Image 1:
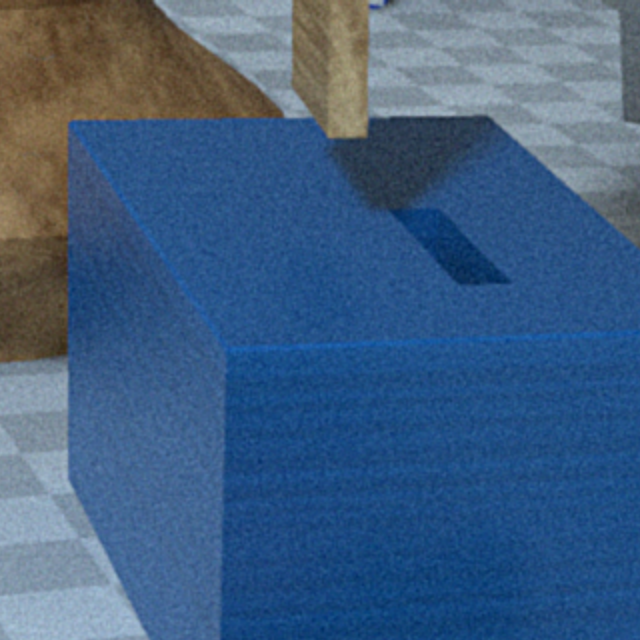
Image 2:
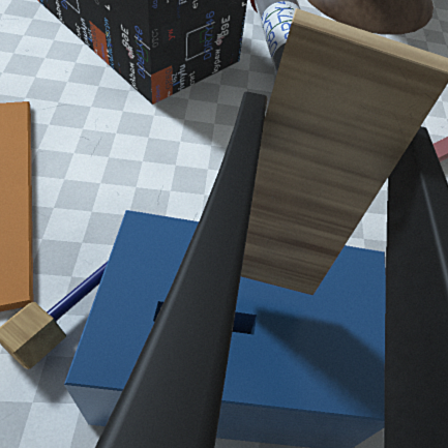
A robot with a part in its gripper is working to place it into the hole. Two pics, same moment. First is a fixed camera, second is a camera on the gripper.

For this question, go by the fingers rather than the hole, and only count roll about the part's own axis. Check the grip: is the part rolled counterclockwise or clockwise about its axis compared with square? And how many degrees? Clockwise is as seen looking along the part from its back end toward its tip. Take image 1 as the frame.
Clockwise, 5°

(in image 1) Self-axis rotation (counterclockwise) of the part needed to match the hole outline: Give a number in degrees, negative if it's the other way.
5

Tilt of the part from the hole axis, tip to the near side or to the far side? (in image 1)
Near side

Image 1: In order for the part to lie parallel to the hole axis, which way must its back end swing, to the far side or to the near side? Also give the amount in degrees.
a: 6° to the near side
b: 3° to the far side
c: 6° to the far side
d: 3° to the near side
d

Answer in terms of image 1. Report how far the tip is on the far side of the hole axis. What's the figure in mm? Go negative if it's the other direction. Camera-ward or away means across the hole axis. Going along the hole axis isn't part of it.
11.7

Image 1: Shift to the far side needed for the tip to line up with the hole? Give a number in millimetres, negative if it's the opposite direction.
-11.7
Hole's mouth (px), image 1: (448, 245)
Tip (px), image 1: (328, 113)
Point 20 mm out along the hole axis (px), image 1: (457, 60)
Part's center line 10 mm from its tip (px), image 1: (329, 20)
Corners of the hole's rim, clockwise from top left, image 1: (387, 209), (438, 208), (512, 283), (458, 285)
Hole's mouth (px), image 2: (206, 317)
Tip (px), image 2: (269, 277)
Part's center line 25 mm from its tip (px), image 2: (290, 230)
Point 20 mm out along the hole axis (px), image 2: (210, 286)
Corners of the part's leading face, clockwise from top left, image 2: (225, 259), (314, 282), (312, 295), (221, 272)
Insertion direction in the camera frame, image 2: [-0.22, 0.61, 0.77]
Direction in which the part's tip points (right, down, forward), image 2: [-0.26, 0.60, 0.75]
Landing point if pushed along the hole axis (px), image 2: (263, 293)
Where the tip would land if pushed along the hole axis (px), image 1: (325, 207)

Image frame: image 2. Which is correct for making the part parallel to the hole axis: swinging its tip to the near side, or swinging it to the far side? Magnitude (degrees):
Far side, 1°
